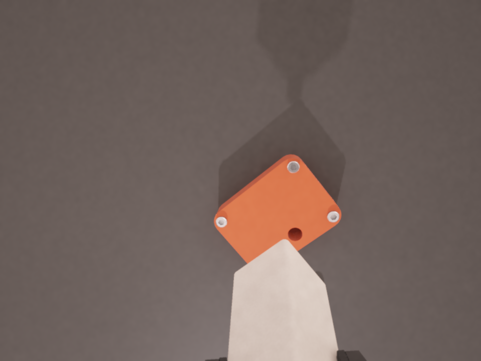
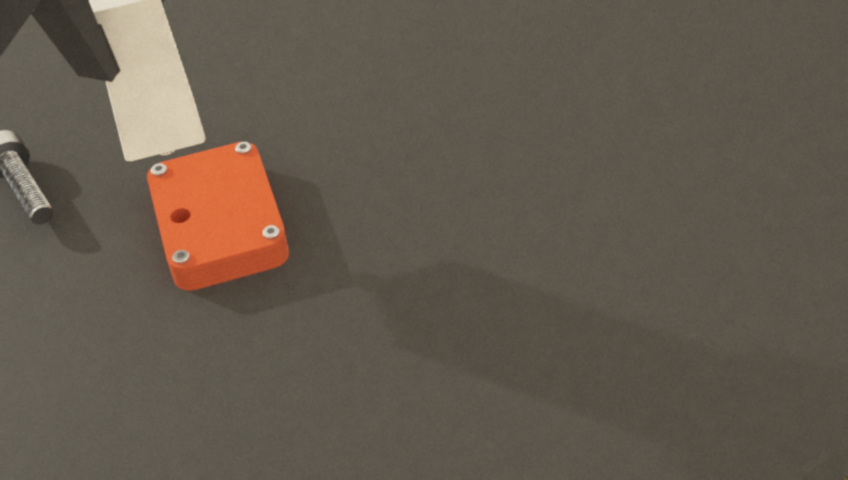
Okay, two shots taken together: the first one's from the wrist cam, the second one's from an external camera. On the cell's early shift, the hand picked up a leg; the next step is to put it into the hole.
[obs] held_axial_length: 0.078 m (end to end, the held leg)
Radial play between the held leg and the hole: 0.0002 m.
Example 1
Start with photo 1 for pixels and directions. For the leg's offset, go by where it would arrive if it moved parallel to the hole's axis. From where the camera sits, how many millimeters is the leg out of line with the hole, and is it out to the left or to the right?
11.1 mm, to the left
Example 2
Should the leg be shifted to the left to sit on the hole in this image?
No
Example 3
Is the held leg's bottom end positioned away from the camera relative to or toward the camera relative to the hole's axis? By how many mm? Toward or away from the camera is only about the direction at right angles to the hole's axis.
away, 4.5 mm
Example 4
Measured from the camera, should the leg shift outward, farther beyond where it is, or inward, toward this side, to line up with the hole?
Inward
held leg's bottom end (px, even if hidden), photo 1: (278, 267)
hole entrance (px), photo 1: (295, 234)
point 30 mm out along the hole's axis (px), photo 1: (300, 260)
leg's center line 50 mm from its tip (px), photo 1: (283, 347)
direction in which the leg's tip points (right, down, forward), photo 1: [0.10, -0.25, 0.96]
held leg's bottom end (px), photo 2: (166, 148)
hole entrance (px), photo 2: (180, 215)
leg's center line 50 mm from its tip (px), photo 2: (137, 49)
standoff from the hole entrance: 26.1 mm
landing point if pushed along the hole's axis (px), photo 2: (179, 195)
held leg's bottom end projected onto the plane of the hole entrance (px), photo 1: (277, 243)
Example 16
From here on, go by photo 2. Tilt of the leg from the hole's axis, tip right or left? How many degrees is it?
0°
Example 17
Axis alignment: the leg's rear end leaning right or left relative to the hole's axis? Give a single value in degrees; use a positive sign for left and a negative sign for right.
0
